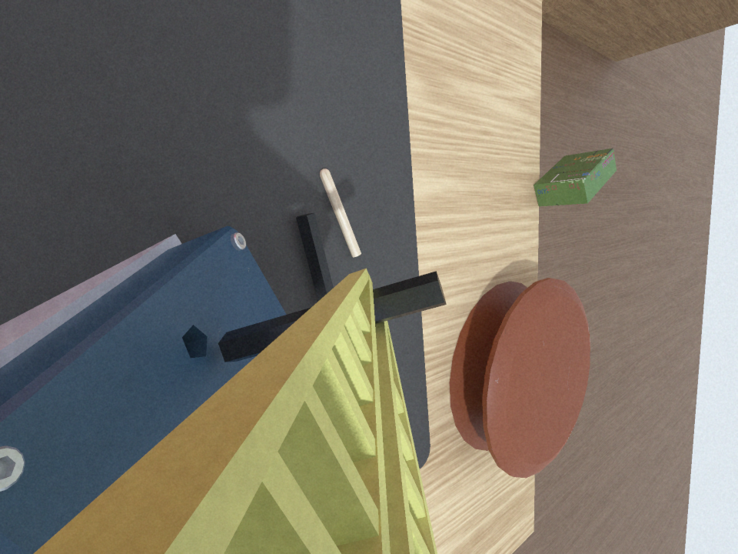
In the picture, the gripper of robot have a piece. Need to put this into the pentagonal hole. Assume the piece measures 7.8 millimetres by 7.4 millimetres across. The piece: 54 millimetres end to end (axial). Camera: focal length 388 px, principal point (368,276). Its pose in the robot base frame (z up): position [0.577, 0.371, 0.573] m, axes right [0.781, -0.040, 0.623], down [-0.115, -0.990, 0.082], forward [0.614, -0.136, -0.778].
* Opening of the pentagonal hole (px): (196,342)
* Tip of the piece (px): (228,348)
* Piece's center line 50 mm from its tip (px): (425,293)
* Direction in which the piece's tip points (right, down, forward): [-0.94, 0.28, 0.22]
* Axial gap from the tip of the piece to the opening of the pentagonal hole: 3.8 mm
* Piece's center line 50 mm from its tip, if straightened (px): (423,290)
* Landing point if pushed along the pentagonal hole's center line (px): (216,352)
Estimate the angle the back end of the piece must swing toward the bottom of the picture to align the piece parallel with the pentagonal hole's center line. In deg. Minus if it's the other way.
-1
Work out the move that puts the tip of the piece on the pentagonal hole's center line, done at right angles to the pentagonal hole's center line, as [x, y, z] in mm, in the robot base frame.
[-5.0, 4.1, 2.4]
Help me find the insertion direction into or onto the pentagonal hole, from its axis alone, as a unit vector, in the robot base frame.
[-0.59, -0.29, -0.75]
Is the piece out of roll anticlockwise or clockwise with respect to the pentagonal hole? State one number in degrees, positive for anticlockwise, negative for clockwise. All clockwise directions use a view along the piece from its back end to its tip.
-2
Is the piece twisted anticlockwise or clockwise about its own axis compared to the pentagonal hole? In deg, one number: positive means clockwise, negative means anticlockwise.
2
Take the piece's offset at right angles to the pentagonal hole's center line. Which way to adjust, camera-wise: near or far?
Near.
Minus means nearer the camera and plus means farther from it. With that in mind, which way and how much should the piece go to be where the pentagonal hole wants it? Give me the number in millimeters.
-5.9 mm
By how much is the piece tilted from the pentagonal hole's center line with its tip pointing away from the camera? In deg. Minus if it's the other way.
-3
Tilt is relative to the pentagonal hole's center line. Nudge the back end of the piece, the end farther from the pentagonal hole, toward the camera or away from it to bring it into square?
Toward the camera
